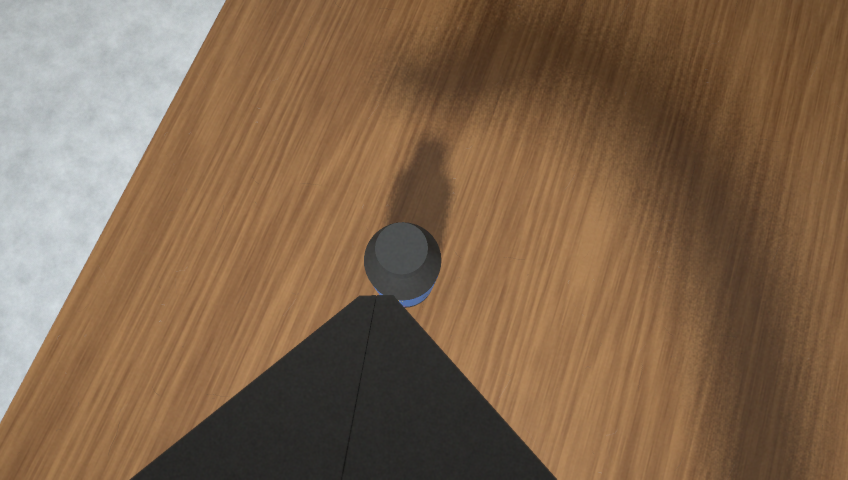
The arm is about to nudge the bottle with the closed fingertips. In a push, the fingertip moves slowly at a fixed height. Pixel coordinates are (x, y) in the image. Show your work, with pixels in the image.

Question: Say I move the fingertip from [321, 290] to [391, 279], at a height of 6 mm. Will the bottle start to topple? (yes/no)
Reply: Center of mass: [403, 268]
The push is 6 mm up, and the edge of the base is 24 mm past the center of mass.
Tipping takes table friction over about 4.0, and most tables have less.
Answer: no
